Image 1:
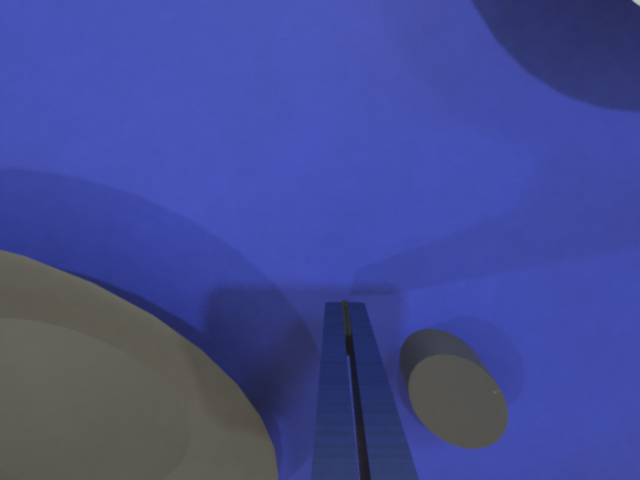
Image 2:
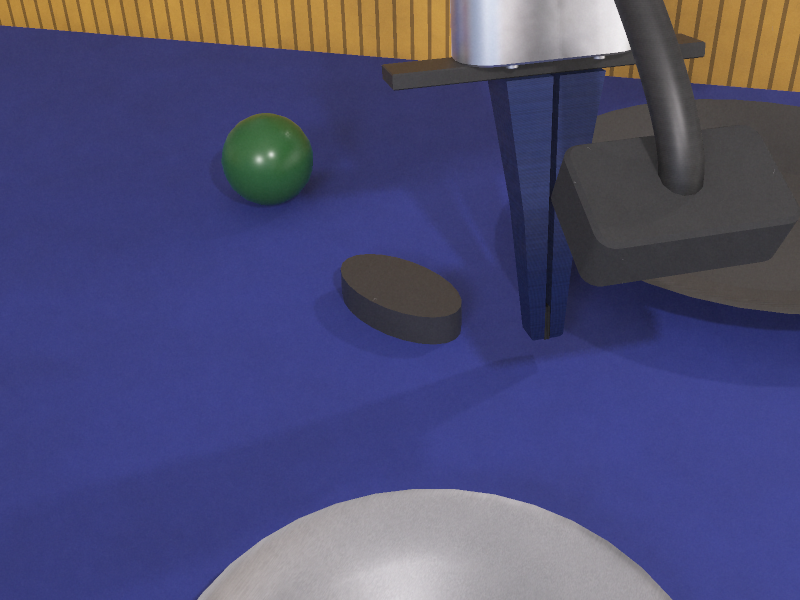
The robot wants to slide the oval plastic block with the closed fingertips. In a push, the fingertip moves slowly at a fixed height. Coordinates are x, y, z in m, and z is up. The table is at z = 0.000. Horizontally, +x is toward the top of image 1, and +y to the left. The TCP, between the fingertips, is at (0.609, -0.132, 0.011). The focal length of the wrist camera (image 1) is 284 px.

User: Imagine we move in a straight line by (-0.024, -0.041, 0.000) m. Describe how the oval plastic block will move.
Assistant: It slides, and turns clockwise by about 10° (seen from above).

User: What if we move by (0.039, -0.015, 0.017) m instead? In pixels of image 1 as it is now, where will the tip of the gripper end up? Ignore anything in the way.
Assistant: (407, 233)
